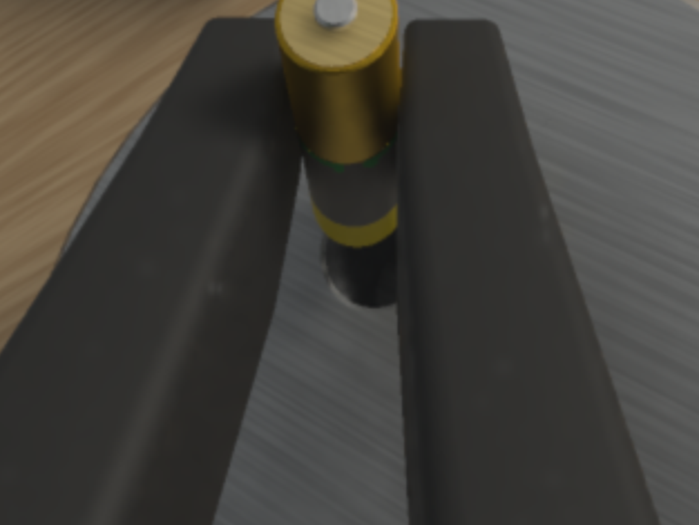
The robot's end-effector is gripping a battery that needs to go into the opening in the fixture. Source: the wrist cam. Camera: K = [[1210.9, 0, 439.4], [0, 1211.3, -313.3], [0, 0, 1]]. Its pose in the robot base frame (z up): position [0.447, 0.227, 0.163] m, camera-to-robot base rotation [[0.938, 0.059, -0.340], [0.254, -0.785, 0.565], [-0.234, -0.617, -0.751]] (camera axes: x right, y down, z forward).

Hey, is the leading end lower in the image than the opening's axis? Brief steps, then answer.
Leading end at (359, 198), opening at (377, 246)
Gap along the axis ≈ 2.3 mm
Pushed straight in, it lands at (365, 204)
Its miss has a component of 42.5 px toward the top of the picture
Scale that way ≈ 9.43 px/mm
Offset = 42.5 / 9.43 = 4.5 mm
=> no
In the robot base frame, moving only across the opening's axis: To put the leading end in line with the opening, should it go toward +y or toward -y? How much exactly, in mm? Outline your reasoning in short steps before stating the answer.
Move to the right ≈ 1.6 mm, along [0.97, 0.26, 0.00]
Move toward the bottom of the picture ≈ 4.5 mm, along [0.26, -0.97, 0.00]
y: 1.6 × 0.26 + 4.5 × -0.97 = -3.9 mm
=> 3.9 mm -y
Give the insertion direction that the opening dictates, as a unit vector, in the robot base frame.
[0.00, 0.00, -1.00]
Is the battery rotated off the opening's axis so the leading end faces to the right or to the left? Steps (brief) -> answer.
Leading end at (359, 198)
30 mm back along its center line: (344, 83)
If it were straight, that would be at (268, 101)
The difference has a component of 73.1 px to the right
At about 10.24 px/mm, that's 73.1 / 10.24 = 7.1 mm
Its back end leans asin(7.1 / 30) = 14° that way, so its leading end points to the left
=> left
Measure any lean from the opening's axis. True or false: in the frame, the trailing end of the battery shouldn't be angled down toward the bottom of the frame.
False
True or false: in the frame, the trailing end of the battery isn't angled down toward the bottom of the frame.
True
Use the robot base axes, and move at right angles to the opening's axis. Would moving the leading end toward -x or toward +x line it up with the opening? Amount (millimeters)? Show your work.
Move to the right ≈ 1.6 mm, along [0.97, 0.26, 0.00]
Move toward the bottom of the picture ≈ 4.5 mm, along [0.26, -0.97, 0.00]
x: 1.6 × 0.97 + 4.5 × 0.26 = 2.7 mm
=> 2.7 mm +x
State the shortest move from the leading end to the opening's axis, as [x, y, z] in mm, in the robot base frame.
[2.7, -3.9, 0.0]
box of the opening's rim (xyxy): [324, 188, 431, 307]
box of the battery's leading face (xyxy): [314, 153, 404, 245]
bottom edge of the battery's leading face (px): (357, 245)
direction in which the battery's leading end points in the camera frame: [0.00, 0.67, 0.74]
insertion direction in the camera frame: [0.23, 0.62, 0.75]
